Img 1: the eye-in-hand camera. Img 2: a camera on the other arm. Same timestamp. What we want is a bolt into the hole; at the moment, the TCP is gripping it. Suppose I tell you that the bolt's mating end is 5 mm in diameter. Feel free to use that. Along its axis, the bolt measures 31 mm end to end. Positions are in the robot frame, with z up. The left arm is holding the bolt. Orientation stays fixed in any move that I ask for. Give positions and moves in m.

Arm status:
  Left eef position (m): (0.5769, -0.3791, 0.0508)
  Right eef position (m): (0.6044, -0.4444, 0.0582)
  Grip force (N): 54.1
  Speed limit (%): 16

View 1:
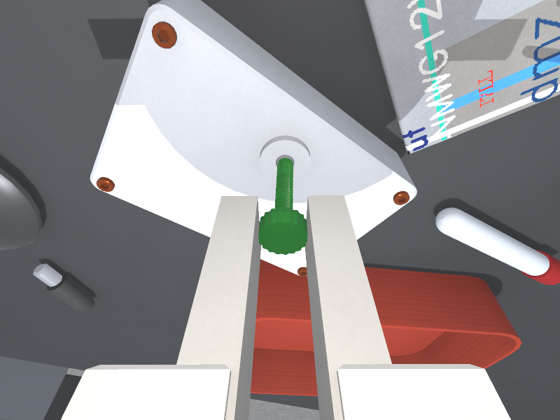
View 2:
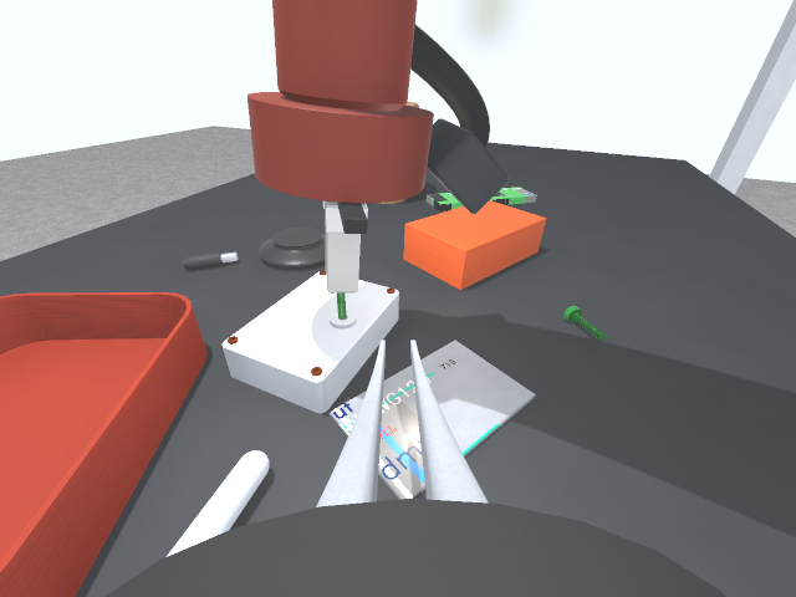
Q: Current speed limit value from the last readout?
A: 16%
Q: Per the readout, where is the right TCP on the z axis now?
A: 0.0582
